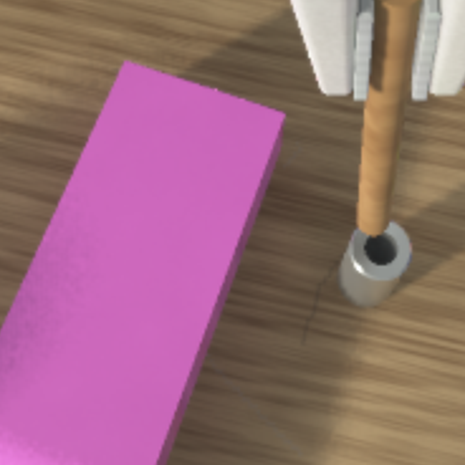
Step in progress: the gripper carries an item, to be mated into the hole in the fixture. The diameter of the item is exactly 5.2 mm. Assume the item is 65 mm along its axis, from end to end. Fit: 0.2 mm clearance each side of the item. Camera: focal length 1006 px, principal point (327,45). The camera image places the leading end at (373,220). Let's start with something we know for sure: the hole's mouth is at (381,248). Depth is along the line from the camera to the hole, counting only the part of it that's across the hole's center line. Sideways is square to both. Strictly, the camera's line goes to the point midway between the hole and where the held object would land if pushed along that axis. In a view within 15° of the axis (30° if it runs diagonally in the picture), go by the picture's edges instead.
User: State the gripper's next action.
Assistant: Tilt the item's tail end 7 degrees right and 3 degrees to the near side, pivoting on its leading end. Move the item 3 mm right and 1 mm to the near side. Then guide it straight in.
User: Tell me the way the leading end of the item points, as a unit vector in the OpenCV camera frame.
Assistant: [0.00, 0.52, 0.85]
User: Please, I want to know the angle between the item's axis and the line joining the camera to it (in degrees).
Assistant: 22 degrees
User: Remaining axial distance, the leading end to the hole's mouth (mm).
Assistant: 8 mm
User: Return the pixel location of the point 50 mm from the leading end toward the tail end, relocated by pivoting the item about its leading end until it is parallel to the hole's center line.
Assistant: (428,97)
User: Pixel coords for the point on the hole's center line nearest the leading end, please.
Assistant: (388,235)
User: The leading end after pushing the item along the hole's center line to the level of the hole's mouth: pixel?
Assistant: (367,234)
